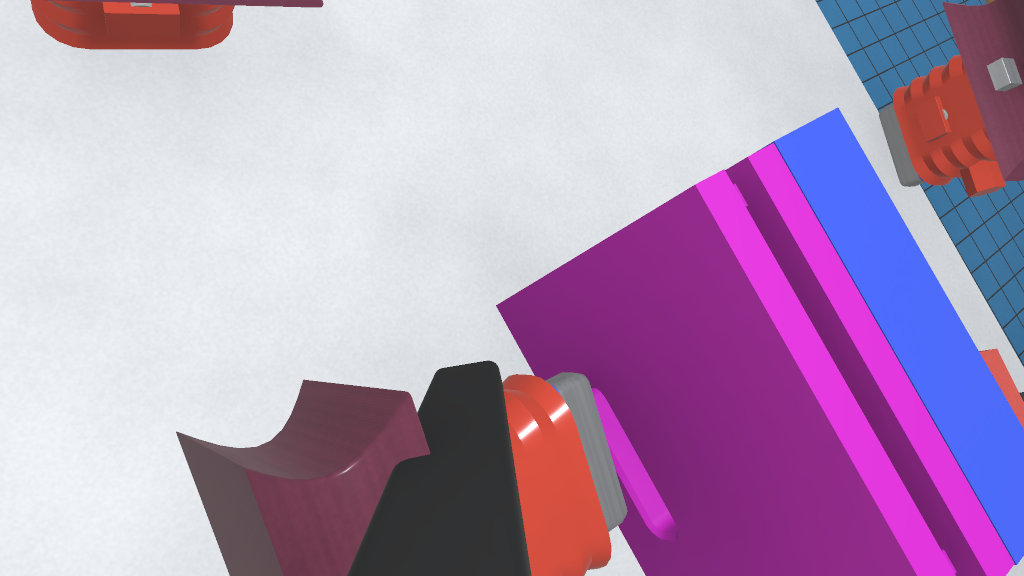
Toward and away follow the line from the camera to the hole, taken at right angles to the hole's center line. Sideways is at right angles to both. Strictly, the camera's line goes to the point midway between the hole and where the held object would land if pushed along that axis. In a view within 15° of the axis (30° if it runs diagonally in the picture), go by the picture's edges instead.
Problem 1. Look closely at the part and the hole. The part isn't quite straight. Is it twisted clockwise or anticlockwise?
clockwise

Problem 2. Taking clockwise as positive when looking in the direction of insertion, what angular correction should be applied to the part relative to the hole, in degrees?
-14°

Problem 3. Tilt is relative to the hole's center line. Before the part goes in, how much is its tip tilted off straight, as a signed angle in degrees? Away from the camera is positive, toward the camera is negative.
+7°

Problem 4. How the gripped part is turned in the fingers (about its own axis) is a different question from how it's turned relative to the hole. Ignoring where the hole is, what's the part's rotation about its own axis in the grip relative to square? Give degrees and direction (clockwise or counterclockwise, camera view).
18° counterclockwise

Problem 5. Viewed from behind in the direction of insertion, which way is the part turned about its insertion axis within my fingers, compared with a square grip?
Anticlockwise

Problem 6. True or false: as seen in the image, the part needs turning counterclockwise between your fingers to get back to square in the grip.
False

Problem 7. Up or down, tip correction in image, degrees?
Up 4°

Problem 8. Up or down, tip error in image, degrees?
Down 4°

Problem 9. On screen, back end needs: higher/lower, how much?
Lower, 4°

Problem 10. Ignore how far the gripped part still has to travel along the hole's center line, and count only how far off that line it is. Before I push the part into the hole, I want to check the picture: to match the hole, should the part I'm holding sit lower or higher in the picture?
lower
